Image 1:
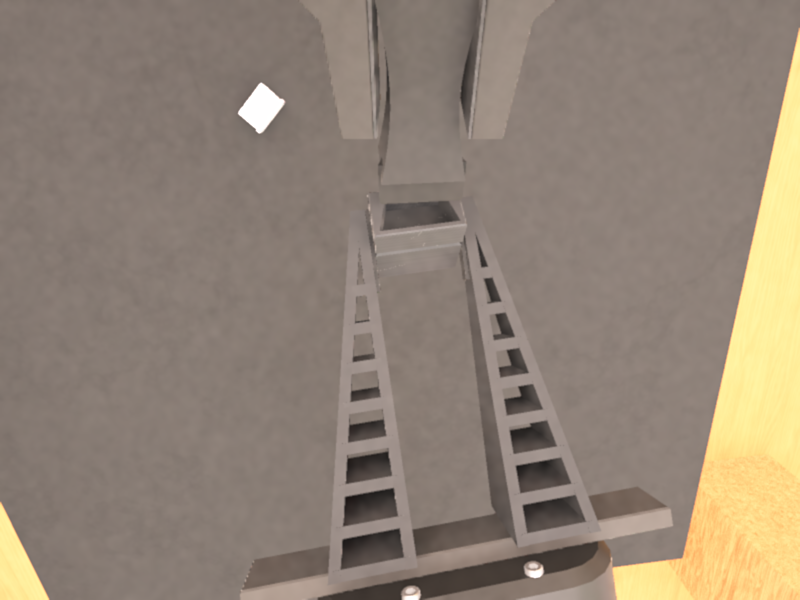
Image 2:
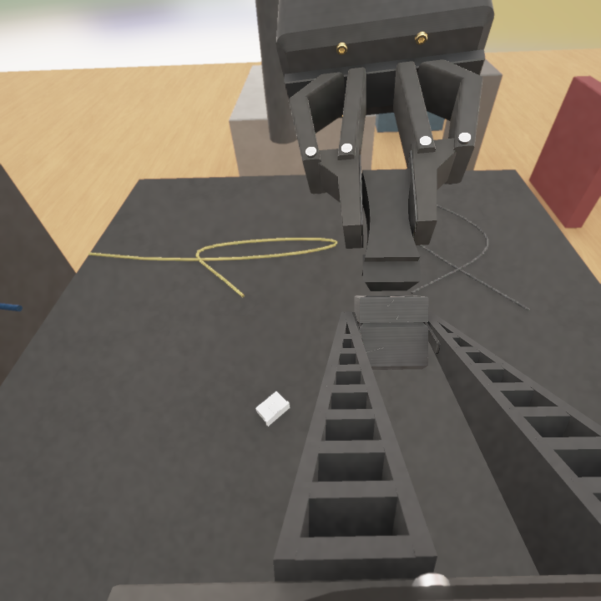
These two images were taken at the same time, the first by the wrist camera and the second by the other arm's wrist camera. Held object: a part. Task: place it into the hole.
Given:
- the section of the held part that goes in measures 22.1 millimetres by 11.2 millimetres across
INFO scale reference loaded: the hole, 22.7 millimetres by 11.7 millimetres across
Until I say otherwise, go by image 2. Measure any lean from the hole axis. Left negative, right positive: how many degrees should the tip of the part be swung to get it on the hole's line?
-3°
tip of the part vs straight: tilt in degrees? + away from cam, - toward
-20°
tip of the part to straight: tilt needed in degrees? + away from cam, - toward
+20°
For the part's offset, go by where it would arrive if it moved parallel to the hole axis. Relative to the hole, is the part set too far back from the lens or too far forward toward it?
Too far back from the lens, 3.1 mm.
